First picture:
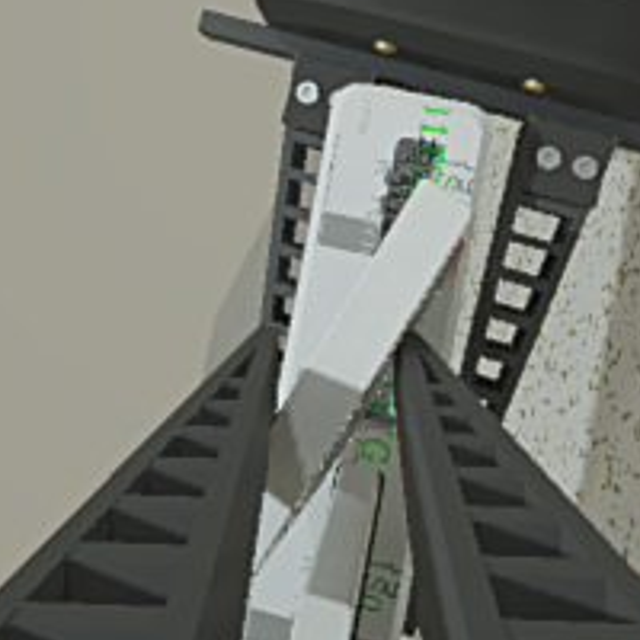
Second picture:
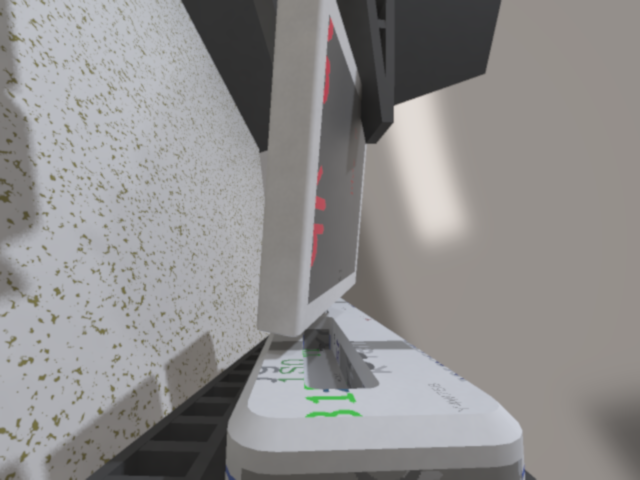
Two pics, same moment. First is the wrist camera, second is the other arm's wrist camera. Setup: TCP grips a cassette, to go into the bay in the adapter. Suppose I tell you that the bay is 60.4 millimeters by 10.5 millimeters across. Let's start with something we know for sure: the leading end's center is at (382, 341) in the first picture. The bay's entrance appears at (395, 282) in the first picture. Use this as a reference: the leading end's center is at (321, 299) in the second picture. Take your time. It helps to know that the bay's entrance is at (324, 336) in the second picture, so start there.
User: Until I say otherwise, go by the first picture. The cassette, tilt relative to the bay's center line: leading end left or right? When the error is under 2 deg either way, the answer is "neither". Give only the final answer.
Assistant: neither
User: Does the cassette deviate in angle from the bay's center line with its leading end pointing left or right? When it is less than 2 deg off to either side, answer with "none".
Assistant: none
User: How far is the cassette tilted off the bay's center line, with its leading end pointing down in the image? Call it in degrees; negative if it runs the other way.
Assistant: 9.3
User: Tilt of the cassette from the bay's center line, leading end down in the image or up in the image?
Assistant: Down
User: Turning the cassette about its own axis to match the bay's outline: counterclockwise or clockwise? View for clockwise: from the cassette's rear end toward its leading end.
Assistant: Counterclockwise
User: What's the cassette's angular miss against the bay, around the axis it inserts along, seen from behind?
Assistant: 20.7 degrees clockwise
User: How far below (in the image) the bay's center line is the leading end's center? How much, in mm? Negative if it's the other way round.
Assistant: 10
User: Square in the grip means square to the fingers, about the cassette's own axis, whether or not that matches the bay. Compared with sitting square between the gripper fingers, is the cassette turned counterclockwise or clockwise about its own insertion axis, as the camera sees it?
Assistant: Clockwise
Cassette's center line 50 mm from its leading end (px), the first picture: (349, 367)
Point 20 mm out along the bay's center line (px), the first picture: (388, 301)
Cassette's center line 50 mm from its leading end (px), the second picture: (336, 114)
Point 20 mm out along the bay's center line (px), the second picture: (325, 252)
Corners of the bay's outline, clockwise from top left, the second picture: (301, 316), (332, 316), (383, 388), (304, 389)
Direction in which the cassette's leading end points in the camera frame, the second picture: [-0.08, 1.00, 0.05]
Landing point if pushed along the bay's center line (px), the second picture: (321, 328)
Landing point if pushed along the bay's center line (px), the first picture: (385, 332)
